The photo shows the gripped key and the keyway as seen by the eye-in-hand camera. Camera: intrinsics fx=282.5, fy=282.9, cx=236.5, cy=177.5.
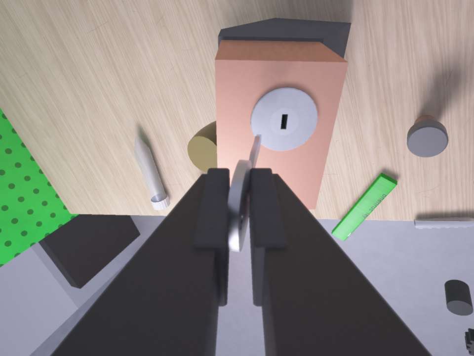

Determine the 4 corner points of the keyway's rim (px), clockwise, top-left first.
x=282, y=114, x=288, y=114, x=286, y=129, x=280, y=129

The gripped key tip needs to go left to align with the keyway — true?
No

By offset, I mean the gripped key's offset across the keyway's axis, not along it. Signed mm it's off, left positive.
11.4 mm

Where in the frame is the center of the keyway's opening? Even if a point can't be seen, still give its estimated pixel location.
x=284, y=121

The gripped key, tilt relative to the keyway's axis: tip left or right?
Right

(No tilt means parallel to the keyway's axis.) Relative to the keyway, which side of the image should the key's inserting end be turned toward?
Left

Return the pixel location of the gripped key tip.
x=259, y=136

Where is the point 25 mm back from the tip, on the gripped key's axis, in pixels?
x=250, y=169

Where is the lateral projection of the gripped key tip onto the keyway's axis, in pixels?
x=286, y=130

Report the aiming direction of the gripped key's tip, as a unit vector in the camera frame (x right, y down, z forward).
[0.18, -0.56, 0.81]

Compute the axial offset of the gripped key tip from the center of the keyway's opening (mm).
8.4

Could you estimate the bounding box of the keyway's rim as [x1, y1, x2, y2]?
[280, 114, 288, 129]

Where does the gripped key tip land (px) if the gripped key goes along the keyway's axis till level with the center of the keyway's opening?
x=258, y=127

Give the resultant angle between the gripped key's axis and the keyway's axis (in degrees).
10
